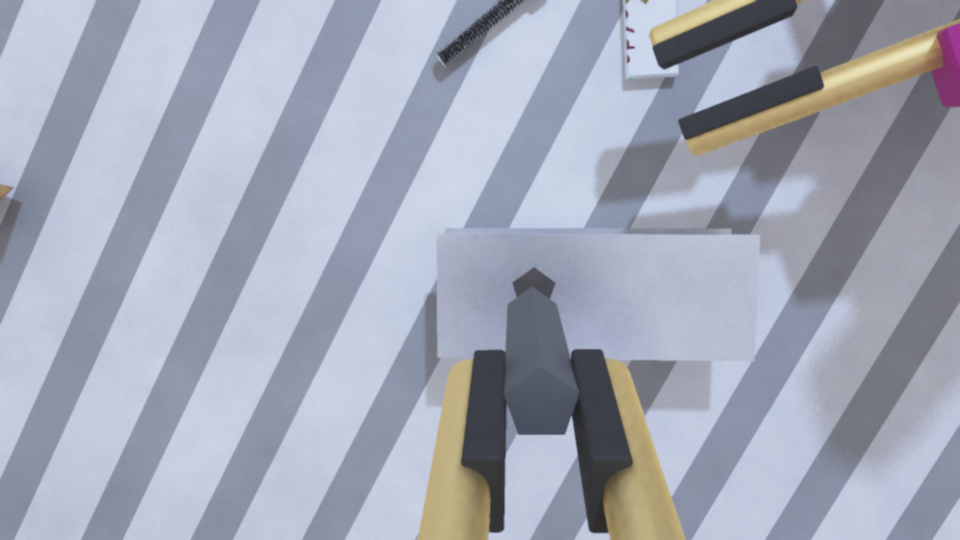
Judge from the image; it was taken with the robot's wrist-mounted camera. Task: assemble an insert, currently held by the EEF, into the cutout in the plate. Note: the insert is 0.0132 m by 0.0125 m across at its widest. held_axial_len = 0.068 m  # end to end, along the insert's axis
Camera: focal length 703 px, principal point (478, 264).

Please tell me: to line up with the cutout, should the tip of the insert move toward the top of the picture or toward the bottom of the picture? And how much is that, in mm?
Up, 1.1 mm
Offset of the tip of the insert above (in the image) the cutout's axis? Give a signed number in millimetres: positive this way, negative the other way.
-1.1
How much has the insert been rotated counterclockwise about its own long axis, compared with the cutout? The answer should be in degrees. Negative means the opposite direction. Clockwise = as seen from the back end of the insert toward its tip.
1
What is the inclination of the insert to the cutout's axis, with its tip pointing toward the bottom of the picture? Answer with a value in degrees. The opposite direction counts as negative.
-3
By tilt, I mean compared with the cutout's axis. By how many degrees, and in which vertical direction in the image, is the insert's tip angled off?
3° up
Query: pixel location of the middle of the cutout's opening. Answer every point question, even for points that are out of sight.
(533, 289)
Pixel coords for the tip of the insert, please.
(532, 311)
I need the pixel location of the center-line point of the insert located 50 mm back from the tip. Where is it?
(538, 370)
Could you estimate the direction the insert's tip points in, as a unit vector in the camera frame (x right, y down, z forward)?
[0.05, -0.17, 0.98]
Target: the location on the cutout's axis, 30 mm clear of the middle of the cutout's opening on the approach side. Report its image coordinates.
(537, 306)
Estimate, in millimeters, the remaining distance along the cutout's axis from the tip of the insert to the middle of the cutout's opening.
Hard to tell when looking along the axis: roughly 12 to 35 mm. A side view would settle it.
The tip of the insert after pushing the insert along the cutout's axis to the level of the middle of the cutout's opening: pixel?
(529, 293)
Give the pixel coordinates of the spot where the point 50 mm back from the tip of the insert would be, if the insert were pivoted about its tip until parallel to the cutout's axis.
(539, 357)
